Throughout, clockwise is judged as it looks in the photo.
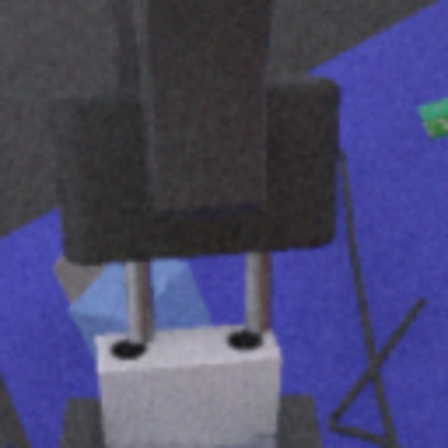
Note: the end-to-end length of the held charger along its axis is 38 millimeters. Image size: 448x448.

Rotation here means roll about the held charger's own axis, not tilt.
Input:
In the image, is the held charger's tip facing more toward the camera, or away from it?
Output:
away
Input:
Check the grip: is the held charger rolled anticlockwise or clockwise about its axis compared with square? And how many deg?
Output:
7° clockwise
